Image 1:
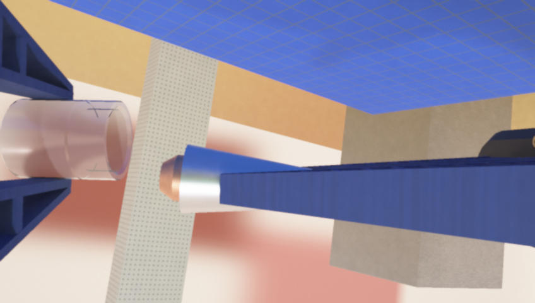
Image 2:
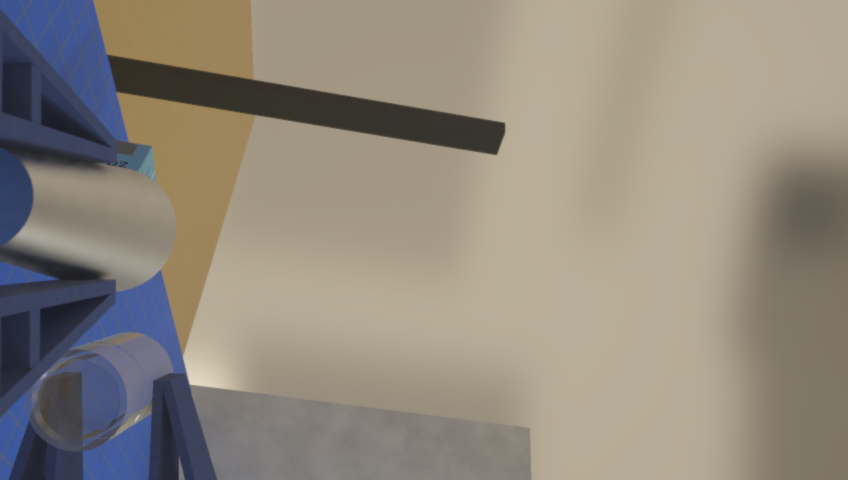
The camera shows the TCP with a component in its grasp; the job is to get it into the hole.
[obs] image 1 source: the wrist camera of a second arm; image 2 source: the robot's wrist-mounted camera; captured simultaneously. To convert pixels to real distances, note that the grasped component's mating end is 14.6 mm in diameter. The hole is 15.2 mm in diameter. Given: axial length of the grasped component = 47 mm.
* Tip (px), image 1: [162, 176]
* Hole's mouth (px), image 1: [119, 140]
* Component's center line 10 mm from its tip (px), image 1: [194, 179]
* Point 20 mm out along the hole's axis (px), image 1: [201, 142]
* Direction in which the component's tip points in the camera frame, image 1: [-0.99, -0.09, -0.06]
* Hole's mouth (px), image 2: [76, 400]
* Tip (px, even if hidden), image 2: [128, 232]
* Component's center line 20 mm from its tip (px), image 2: [80, 221]
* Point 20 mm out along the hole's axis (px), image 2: [11, 430]
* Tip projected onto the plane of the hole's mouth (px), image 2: [133, 232]
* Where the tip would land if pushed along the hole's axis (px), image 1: [155, 176]

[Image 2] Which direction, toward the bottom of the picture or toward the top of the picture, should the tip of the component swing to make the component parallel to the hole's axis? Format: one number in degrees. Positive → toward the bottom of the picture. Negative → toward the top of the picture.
-4

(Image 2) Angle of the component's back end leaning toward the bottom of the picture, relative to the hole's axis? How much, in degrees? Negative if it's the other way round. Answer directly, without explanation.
-4

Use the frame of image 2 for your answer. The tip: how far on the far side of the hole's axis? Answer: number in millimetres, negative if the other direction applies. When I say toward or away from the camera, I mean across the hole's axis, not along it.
-18

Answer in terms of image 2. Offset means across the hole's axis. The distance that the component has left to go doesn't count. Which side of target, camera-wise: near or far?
Near.

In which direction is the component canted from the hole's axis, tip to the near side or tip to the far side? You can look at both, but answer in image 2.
Far side

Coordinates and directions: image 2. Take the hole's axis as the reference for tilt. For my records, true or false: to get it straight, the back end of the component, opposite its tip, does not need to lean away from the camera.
False
